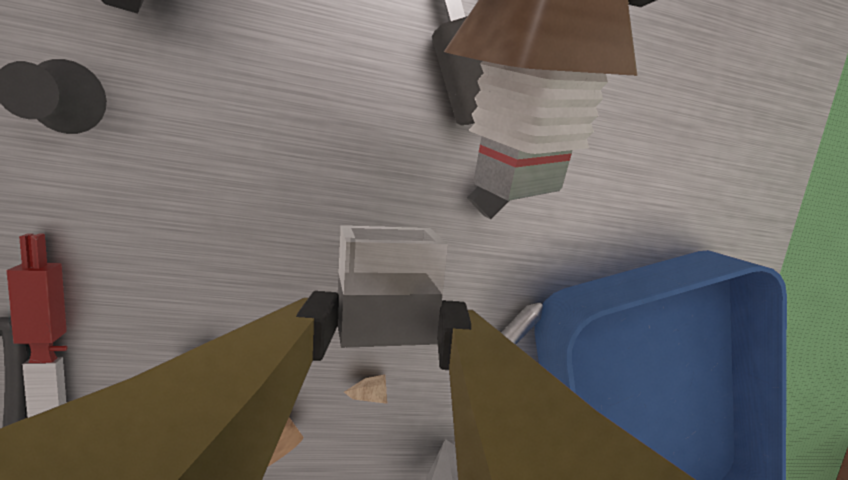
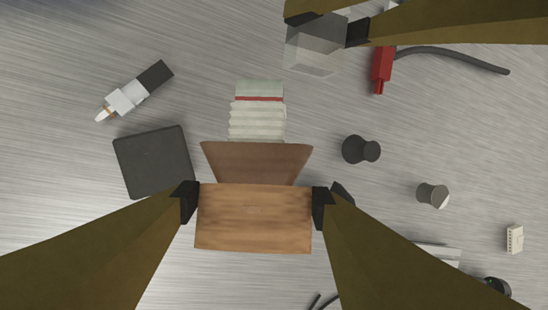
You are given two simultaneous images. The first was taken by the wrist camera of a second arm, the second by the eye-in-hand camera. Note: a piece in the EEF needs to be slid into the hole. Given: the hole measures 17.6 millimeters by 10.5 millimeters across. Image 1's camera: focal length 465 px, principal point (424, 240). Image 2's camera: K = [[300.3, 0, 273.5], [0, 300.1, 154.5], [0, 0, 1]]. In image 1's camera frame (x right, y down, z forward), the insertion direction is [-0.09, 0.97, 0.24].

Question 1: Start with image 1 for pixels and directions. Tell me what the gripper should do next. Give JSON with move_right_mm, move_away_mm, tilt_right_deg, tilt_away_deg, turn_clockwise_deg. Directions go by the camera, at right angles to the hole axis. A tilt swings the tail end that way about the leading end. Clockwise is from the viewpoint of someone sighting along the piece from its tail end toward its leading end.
{"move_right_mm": -26.4, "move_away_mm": 1.0, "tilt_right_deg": -3, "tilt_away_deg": 11, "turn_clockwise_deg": 25}
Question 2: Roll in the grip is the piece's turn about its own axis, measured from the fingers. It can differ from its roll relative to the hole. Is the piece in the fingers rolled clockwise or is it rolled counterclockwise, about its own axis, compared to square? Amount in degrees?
4 degrees counterclockwise
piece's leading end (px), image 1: (517, 187)
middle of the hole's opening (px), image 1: (392, 234)
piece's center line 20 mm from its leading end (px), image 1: (539, 91)
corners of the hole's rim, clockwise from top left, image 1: (351, 227), (424, 230), (435, 241), (355, 239)
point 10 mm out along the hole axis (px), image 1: (395, 190)
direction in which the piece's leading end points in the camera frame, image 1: [-0.13, 0.89, 0.43]
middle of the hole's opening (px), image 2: (311, 70)
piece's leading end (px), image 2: (261, 84)
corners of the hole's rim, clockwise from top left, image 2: (288, 68), (298, 62), (334, 72), (322, 77)
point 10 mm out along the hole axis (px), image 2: (308, 92)
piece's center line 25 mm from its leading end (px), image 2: (257, 148)
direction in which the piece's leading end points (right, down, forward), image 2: [0.04, -0.98, 0.20]
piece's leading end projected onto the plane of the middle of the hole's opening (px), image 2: (265, 50)
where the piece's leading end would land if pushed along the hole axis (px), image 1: (509, 247)
